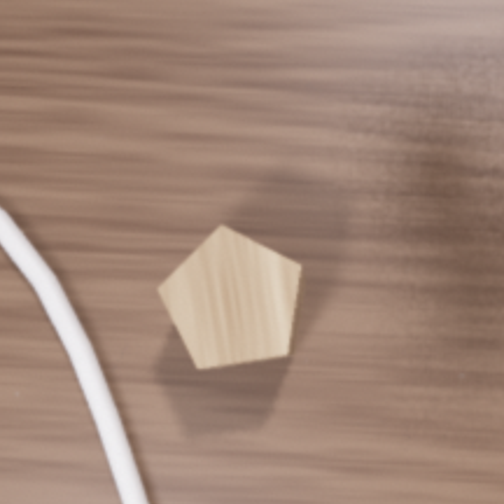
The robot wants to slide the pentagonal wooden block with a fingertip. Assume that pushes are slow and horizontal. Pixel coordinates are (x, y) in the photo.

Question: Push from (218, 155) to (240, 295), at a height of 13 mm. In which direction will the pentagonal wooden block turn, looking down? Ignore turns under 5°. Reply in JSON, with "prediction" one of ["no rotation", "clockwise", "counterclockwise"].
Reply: {"prediction": "no rotation"}
